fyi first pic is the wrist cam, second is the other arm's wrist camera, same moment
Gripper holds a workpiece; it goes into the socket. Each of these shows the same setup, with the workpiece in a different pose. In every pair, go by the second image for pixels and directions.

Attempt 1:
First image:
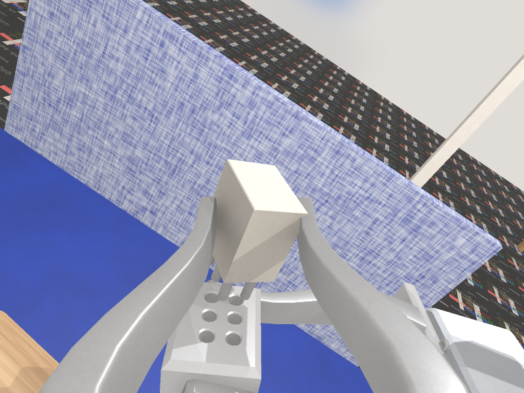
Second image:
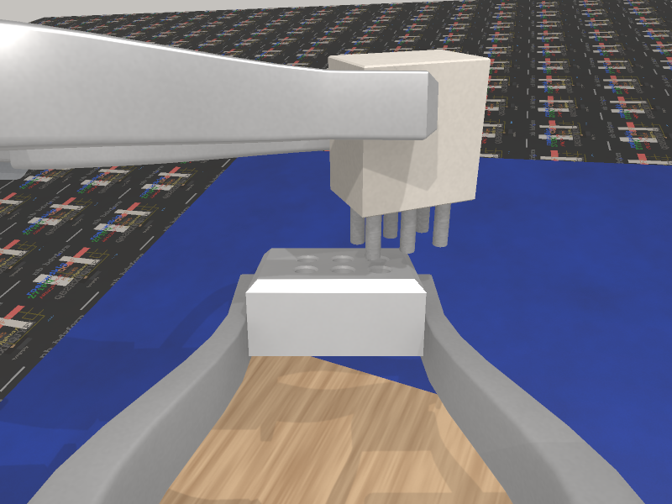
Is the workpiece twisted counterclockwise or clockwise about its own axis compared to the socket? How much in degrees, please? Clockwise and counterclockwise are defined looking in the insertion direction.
counterclockwise, 21.2°
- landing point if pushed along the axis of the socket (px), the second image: [397, 264]

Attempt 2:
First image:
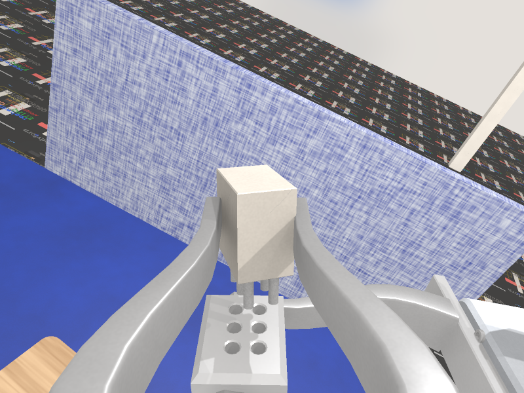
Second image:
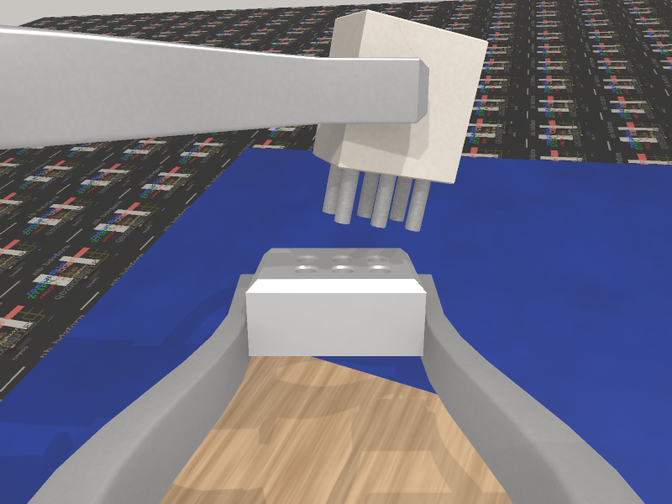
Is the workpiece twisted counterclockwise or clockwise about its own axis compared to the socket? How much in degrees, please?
counterclockwise, 18.8°
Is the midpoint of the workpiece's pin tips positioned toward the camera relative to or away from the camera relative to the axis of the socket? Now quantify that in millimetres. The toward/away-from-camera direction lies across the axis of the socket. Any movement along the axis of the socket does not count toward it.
toward, 1.8 mm
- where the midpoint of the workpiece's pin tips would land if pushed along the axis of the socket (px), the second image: [369, 266]
